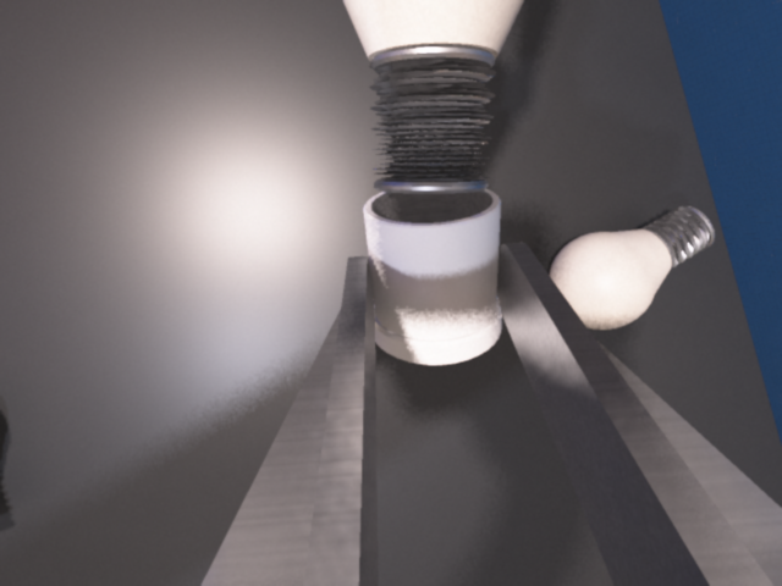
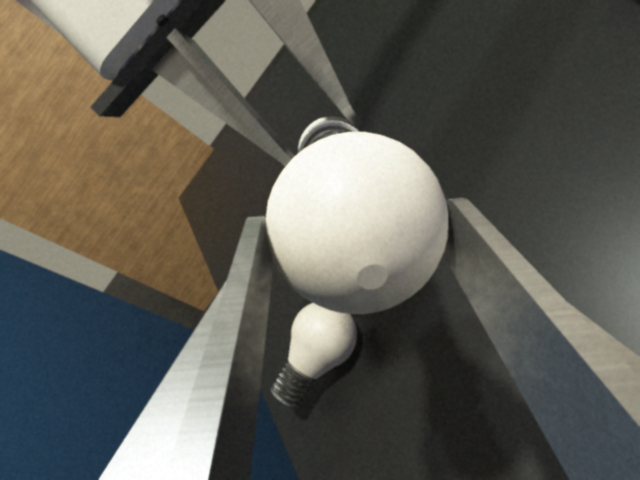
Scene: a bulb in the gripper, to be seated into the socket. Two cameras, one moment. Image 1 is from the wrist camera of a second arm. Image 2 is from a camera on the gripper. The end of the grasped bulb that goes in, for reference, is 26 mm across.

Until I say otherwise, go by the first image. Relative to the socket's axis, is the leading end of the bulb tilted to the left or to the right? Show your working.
Leading end at [430, 189]
30 mm back along its center line: [432, 35]
If it were straight, that would be at [424, 31]
The difference has a component of 8.4 px to the right
At about 5.22 px/mm, that's 8.4 / 5.22 = 1.6 mm
Its back end leans asin(1.6 / 30) = 3° that way, so its leading end points to the left
Answer: left
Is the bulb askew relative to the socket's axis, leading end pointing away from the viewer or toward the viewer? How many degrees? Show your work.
If it were straight, the bulb would be seen about 73° from end-on
It's seen about 86° from end-on
Its back end leans 86 - 73 = 13° away from the viewer, so its leading end points toward the viewer
Answer: toward, 13 deg
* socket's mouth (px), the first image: [430, 201]
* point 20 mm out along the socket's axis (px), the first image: [427, 104]
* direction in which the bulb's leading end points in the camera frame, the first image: [0.01, 0.96, 0.29]
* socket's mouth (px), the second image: [333, 158]
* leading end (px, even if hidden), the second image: [333, 158]
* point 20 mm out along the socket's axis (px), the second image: [334, 164]
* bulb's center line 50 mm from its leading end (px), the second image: [351, 213]
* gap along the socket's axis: 2.8 mm
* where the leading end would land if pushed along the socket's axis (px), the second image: [333, 158]
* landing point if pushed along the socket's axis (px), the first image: [430, 201]
